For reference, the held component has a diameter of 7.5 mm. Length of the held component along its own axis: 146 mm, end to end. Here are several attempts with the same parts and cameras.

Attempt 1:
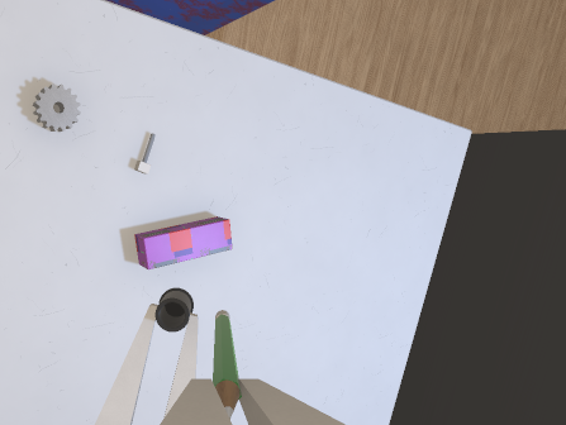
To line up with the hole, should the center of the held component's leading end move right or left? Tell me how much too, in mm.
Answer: left, 26.4 mm
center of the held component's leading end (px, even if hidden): (222,317)
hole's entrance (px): (172,315)

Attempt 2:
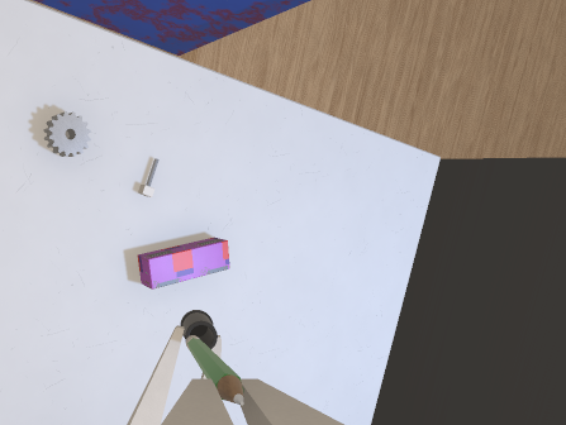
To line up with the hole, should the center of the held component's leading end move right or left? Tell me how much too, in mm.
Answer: right, 6.3 mm
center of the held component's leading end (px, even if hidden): (192,342)
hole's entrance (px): (201,337)

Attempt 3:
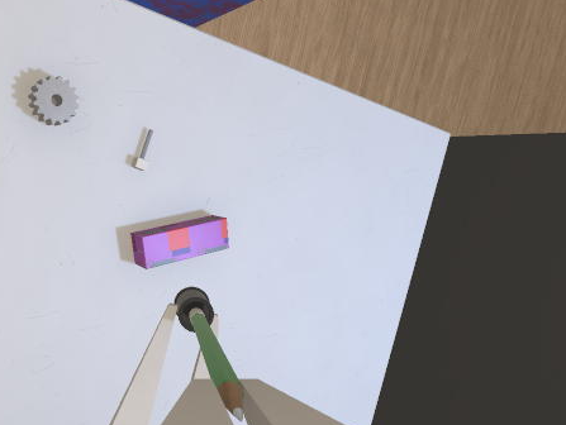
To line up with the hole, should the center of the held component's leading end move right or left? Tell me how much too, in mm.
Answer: 0.0 mm
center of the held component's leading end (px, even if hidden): (196,314)
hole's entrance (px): (196,314)

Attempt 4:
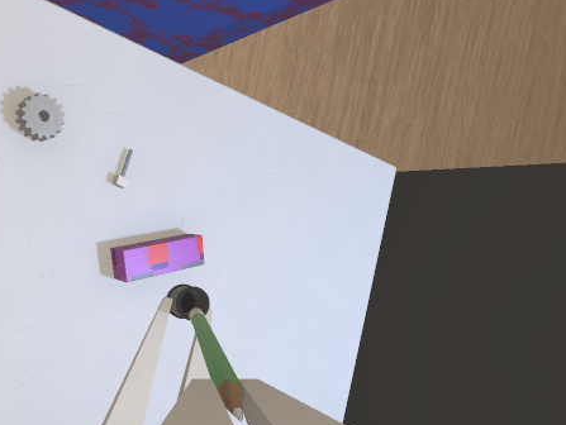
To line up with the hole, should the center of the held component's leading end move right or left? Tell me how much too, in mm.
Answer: right, 0.2 mm
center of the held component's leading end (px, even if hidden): (196,314)
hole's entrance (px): (193,303)
